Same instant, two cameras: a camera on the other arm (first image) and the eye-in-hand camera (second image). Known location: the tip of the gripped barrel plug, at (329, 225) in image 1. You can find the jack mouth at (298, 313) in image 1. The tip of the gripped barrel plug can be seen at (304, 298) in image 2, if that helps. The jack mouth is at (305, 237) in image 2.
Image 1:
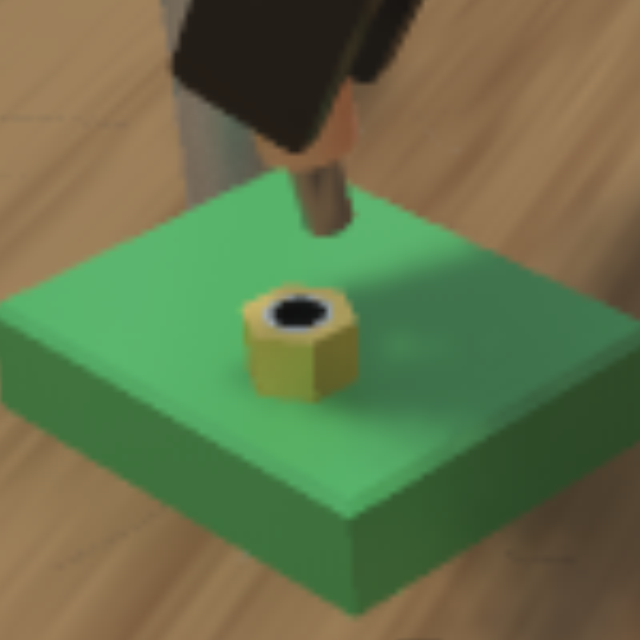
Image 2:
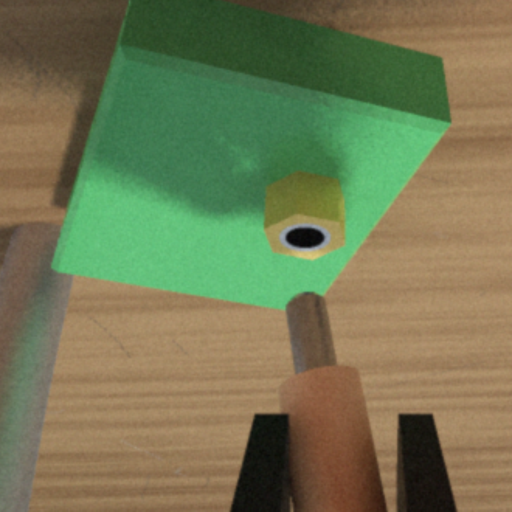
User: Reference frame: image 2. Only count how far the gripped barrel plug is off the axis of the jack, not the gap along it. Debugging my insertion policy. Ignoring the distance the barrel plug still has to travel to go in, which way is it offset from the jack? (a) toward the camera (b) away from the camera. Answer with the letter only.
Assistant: a
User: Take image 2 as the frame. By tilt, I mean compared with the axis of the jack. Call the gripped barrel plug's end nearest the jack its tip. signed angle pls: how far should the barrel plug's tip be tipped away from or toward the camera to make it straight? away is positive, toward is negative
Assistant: +3.6°
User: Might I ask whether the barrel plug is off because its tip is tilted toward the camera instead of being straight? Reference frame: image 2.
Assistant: Yes
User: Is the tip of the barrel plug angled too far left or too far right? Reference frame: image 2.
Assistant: Too far left
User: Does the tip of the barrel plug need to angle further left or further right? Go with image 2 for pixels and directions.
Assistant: Further right
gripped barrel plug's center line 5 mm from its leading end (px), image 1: (320, 186)
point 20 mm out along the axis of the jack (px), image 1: (286, 145)
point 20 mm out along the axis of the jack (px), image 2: (302, 375)
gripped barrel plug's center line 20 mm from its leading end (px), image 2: (332, 462)
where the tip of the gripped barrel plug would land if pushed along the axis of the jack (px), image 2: (305, 220)
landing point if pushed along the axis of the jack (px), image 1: (335, 322)
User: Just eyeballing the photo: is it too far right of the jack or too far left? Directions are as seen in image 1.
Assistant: It's too far right.
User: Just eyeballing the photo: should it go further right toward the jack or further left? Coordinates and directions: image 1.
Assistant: It should go further left.
